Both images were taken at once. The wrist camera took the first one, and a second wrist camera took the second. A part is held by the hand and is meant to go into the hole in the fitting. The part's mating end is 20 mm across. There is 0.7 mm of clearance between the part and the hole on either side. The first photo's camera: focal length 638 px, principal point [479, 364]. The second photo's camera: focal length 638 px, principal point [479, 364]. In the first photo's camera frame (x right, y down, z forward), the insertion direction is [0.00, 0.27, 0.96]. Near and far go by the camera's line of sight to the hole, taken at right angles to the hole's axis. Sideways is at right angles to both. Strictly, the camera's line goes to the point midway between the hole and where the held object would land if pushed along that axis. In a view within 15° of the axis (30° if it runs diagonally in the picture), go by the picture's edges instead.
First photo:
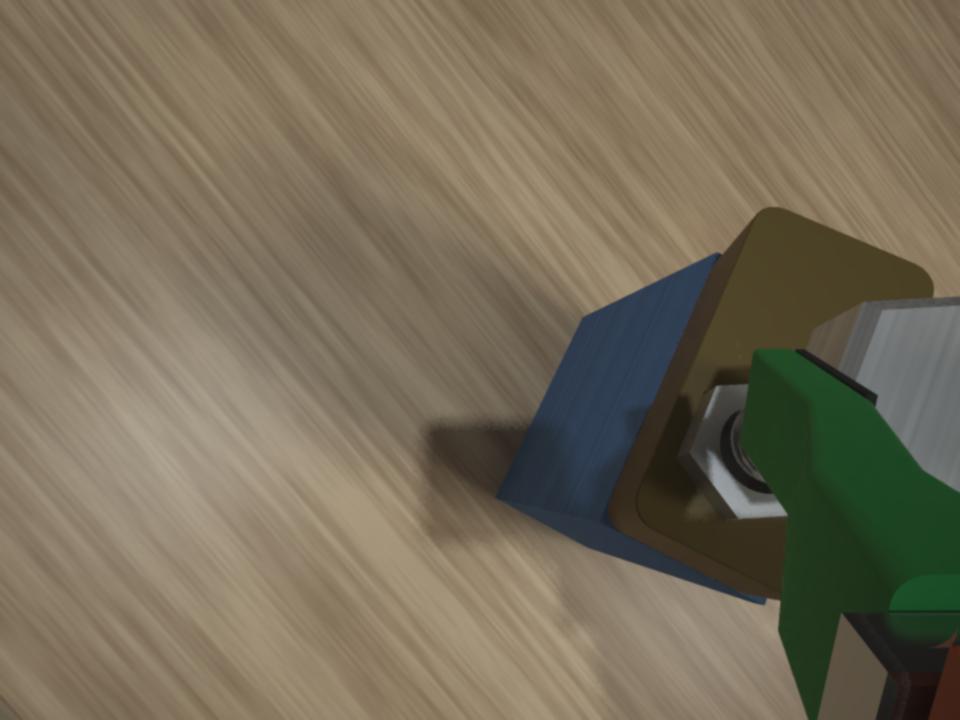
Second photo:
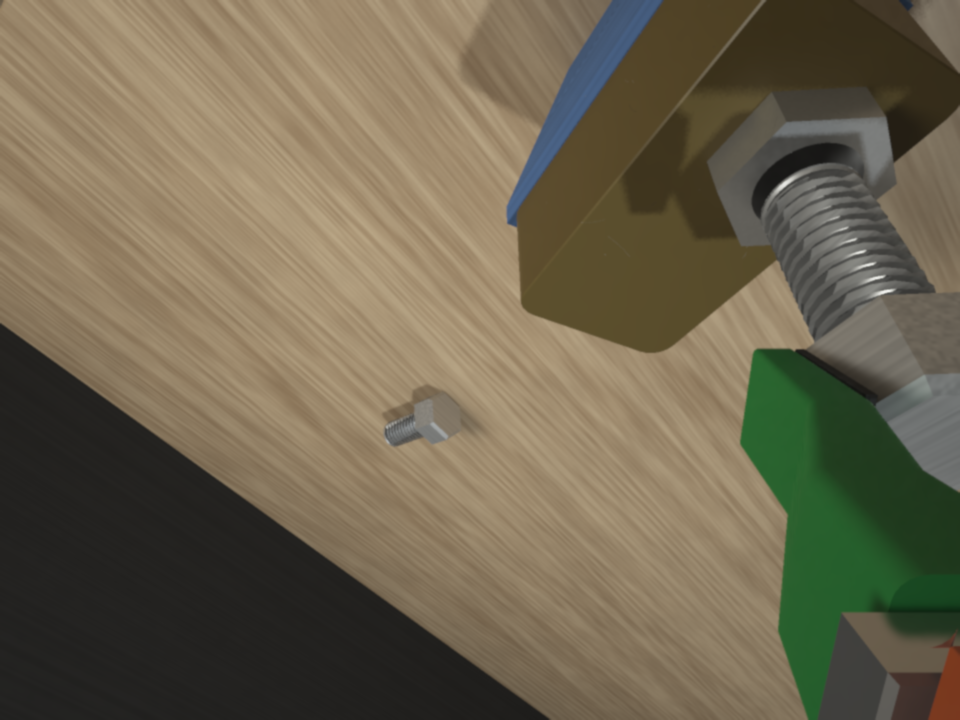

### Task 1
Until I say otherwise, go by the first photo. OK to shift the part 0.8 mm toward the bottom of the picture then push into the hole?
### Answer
Not yet. Tilt the part's back end 3° toward the top of the picture, pivoting on its leading end. Then make that move, and push it straight in.
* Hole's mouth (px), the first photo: [765, 448]
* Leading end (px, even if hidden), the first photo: [771, 442]
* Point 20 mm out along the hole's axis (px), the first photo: [807, 433]
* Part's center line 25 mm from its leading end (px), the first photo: [829, 428]
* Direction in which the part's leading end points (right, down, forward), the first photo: [0.00, 0.22, 0.97]
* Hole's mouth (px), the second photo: [806, 187]
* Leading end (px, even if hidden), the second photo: [810, 203]
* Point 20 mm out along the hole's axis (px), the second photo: [839, 256]
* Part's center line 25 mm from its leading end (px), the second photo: [856, 289]
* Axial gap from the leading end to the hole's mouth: 3.7 mm
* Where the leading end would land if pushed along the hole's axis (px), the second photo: [804, 191]
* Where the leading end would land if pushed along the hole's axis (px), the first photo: [764, 444]
